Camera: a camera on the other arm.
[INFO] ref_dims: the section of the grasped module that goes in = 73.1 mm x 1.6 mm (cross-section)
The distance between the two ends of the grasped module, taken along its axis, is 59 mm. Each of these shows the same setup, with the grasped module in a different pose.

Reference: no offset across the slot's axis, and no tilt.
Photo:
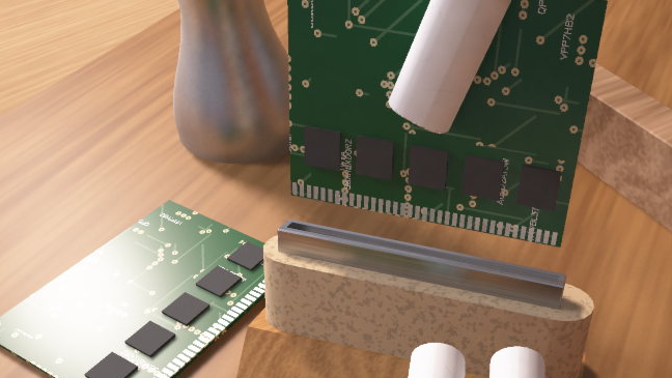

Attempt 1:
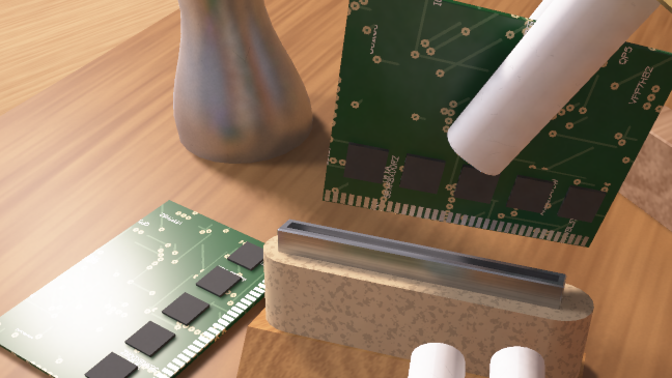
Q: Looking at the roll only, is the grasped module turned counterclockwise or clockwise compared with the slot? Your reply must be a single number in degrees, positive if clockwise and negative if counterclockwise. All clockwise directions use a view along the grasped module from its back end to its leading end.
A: -17
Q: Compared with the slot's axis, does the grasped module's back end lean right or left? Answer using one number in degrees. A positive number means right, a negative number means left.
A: 9
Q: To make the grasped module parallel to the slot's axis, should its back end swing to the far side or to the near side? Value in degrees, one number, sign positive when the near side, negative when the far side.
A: -17
